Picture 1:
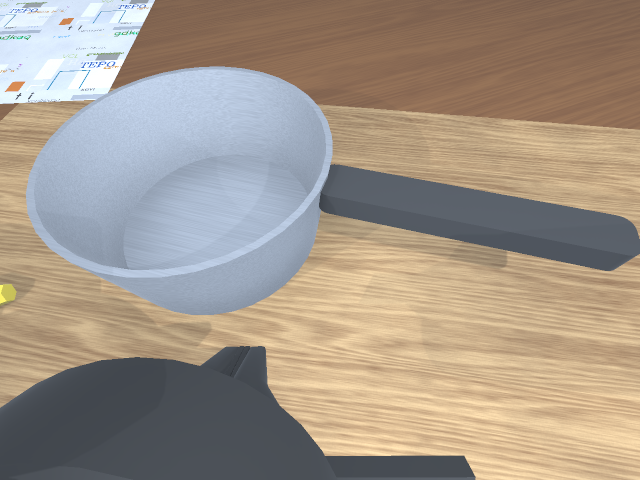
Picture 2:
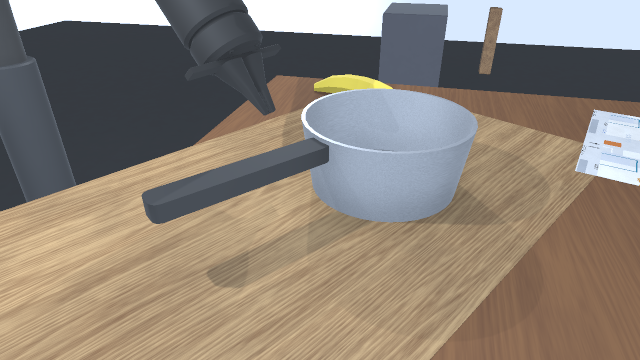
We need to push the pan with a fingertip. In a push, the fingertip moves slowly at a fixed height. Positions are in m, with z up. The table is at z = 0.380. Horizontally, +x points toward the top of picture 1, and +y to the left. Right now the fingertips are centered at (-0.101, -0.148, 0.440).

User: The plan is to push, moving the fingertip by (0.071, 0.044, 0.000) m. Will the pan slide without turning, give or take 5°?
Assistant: No

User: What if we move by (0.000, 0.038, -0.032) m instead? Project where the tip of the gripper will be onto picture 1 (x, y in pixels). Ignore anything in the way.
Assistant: (176, 368)

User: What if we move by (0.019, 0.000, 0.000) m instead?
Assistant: (251, 301)
